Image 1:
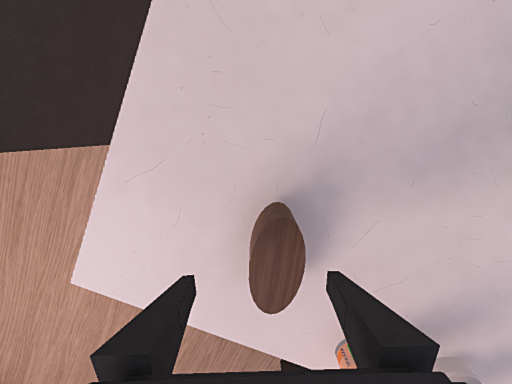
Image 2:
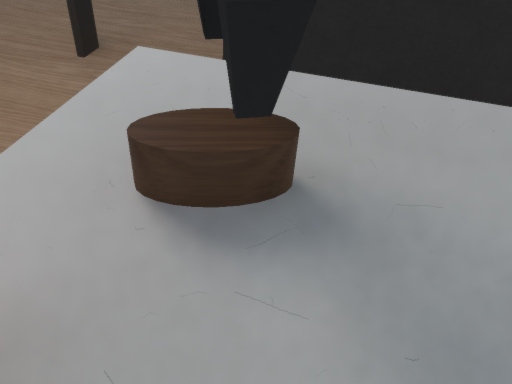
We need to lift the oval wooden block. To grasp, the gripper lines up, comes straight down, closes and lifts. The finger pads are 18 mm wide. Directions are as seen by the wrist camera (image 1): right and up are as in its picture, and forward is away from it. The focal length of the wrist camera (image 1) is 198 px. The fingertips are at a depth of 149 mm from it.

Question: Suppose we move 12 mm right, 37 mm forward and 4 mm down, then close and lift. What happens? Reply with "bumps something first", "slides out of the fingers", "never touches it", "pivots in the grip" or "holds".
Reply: holds

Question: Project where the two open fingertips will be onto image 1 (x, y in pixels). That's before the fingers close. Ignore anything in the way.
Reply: [220, 269] and [325, 266]

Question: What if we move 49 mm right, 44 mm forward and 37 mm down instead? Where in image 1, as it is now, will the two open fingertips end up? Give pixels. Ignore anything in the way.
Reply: [259, 301] and [360, 298]

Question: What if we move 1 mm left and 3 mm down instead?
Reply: [194, 287] and [325, 284]

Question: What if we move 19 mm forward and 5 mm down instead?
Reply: [202, 279] and [318, 276]

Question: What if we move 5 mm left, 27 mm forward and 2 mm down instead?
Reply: [199, 271] and [310, 268]

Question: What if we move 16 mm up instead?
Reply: [195, 263] and [326, 259]

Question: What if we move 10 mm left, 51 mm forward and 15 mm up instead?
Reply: [201, 246] and [299, 243]

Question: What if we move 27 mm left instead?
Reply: [159, 284] and [291, 280]
